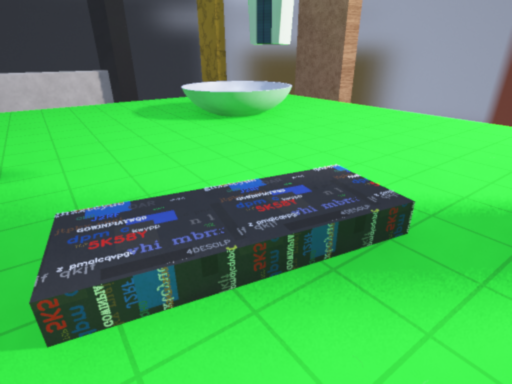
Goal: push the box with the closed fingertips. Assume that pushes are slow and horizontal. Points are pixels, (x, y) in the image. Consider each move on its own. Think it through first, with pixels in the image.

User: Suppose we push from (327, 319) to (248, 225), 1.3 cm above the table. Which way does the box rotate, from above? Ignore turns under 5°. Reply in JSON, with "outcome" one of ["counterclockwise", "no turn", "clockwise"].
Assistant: Center of mass: (242, 224)
Looking along the push, its line passes 0.1 cm right of the center of mass.
That leaves almost no lever to turn it.
Answer: {"outcome": "no turn"}

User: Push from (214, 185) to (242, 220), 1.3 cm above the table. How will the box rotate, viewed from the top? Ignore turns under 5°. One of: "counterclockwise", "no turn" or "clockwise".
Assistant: Center of mass: (242, 224)
The line of the push goes through the center of mass.
That leaves almost no lever to turn it.
Answer: no turn
